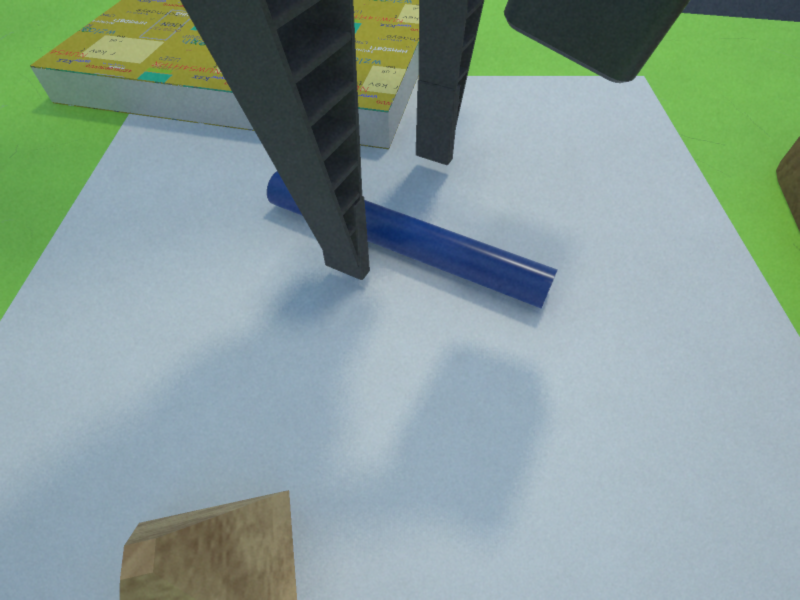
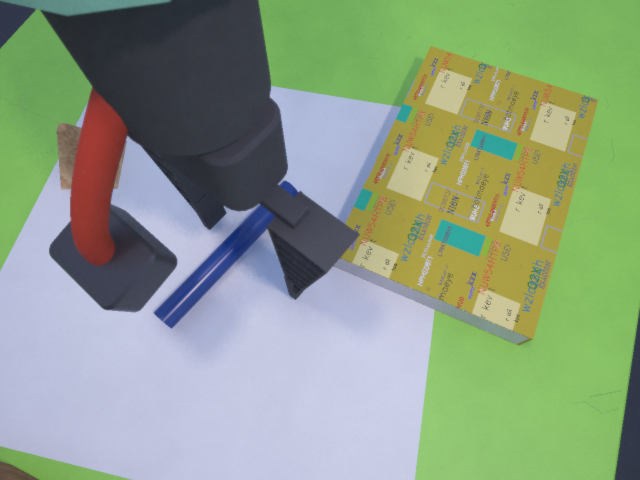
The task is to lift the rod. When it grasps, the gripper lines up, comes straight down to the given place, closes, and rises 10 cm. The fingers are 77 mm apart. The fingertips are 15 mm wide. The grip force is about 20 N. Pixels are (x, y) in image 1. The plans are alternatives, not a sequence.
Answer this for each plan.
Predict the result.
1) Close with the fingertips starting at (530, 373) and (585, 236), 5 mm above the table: It's held firmly, and lifts cleanly.
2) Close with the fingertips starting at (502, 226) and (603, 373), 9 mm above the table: It slips out as the fingers close.
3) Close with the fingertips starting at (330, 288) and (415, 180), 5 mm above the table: It's held firmly, and lifts cleanly.
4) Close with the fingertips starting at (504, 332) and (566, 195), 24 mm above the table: The fingers miss it, and close on air.
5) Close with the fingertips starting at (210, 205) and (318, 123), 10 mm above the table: A finger hits the book on the way in.
